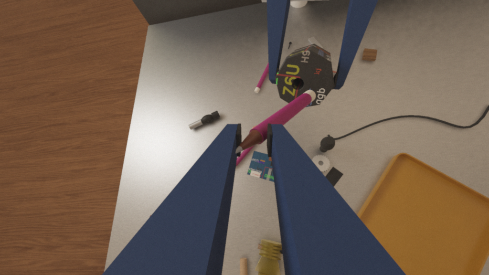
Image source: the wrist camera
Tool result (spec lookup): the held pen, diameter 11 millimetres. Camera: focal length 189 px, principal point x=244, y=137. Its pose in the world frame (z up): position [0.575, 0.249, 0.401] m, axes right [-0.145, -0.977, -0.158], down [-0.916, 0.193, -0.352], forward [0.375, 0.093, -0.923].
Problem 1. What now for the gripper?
Tilt the held pen's tail end 16° to the right and 5° nearer to the camera, pivoting on its leading end. Shift the held pen 15.0 mm to the left and 3.7 mm nearer to the camera. Then guide it straight in.
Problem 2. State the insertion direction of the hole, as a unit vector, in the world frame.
[0.69, -0.36, -0.63]
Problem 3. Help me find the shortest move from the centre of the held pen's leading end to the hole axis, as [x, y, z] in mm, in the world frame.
[9.6, 11.5, 3.9]
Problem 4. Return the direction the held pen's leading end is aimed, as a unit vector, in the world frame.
[0.56, -0.61, -0.56]
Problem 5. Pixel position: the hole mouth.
x=297, y=84
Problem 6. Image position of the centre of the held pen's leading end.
x=310, y=95
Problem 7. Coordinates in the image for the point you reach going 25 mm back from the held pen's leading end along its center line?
x=299, y=103
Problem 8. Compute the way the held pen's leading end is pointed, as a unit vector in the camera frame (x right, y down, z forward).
[0.61, -0.43, 0.67]
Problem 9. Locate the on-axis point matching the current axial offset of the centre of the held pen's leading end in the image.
x=296, y=87
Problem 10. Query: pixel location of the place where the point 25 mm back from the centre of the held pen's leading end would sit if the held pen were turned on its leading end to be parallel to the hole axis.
x=308, y=104
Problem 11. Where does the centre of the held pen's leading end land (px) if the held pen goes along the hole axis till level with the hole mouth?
x=311, y=91
